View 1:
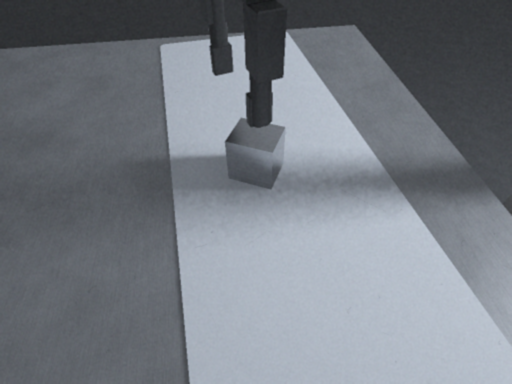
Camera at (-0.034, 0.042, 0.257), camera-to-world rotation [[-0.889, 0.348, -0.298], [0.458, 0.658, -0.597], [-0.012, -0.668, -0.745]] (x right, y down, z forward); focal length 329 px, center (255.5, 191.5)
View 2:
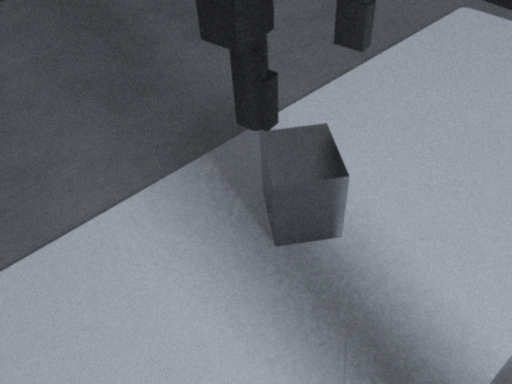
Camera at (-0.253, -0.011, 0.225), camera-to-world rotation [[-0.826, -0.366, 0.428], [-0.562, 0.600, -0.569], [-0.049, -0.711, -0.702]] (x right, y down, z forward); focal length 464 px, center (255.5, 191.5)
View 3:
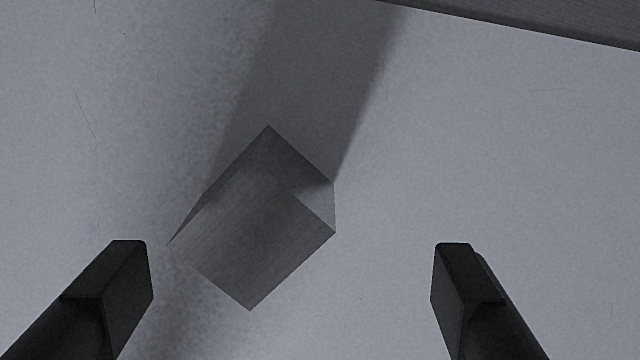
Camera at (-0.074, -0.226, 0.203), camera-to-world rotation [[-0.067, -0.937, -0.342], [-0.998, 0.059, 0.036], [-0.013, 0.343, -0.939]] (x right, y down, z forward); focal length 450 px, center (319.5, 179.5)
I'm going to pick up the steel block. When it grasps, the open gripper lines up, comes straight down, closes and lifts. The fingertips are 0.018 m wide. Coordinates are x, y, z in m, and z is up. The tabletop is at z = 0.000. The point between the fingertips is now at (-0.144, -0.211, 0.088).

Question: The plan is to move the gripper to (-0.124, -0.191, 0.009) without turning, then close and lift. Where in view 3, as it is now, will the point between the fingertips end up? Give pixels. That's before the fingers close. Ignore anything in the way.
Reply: (256, 139)

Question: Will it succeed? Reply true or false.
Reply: false
